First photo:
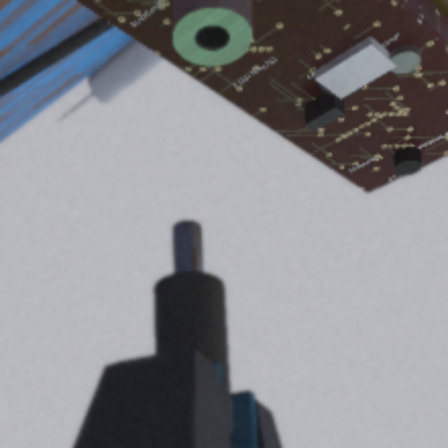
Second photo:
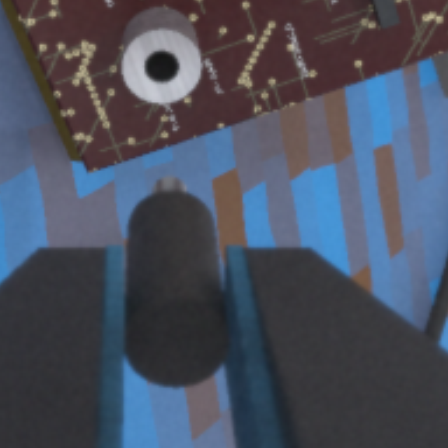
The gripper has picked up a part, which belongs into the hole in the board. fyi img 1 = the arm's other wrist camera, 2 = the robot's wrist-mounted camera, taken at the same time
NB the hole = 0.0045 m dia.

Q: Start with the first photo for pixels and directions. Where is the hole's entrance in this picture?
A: (212, 38)
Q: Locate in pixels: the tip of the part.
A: (186, 227)
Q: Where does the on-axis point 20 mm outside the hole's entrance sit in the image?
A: (214, 161)
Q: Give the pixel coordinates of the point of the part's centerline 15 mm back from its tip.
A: (190, 330)
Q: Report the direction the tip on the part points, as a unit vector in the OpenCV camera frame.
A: [-0.03, -0.94, 0.33]
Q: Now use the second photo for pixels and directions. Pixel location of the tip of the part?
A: (169, 191)
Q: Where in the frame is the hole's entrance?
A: (161, 66)
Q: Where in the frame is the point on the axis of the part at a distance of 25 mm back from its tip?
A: (174, 313)
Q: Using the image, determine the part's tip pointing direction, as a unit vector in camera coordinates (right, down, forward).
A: [0.02, -0.34, 0.94]
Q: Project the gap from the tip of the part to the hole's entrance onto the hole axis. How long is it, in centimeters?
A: 2.89 cm
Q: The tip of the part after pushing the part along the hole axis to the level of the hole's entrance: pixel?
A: (161, 93)
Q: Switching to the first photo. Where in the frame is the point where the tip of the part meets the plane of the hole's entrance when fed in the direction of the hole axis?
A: (185, 47)
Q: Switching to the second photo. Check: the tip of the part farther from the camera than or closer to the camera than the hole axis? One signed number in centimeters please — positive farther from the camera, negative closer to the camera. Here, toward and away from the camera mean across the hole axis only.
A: 0.41
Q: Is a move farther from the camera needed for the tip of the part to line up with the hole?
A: No
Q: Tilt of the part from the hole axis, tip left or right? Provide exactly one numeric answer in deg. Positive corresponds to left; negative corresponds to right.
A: -1
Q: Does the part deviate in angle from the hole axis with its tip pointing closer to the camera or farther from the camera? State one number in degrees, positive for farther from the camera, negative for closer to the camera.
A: 3
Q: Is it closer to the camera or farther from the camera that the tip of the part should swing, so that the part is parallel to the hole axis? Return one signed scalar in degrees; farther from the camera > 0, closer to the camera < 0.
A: -3
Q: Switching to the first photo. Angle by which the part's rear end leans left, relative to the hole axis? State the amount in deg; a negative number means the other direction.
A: -2
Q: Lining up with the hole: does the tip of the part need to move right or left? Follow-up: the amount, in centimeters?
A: Right, 0.37 cm
